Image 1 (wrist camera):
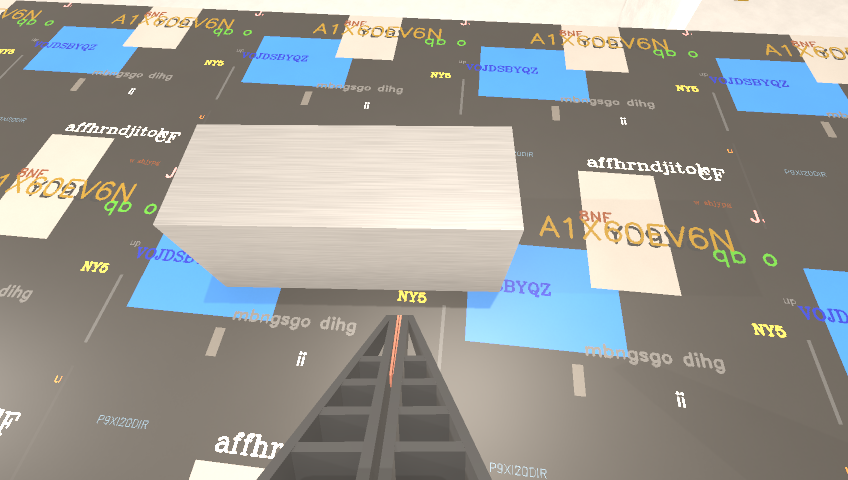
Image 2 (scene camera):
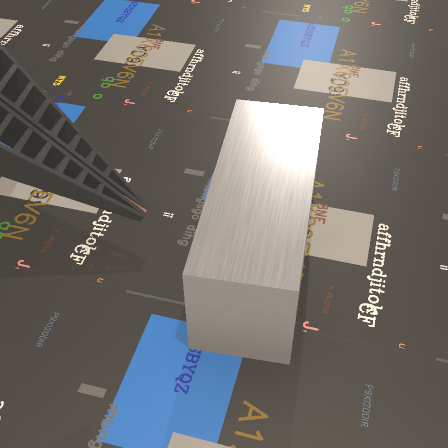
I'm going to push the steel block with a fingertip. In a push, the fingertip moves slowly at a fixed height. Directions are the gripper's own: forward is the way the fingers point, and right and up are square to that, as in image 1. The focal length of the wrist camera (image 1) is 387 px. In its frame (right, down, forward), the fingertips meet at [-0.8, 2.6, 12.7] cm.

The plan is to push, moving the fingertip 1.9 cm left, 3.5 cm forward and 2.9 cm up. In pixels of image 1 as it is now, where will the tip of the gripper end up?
[352, 206]

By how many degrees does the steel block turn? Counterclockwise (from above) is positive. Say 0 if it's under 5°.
0
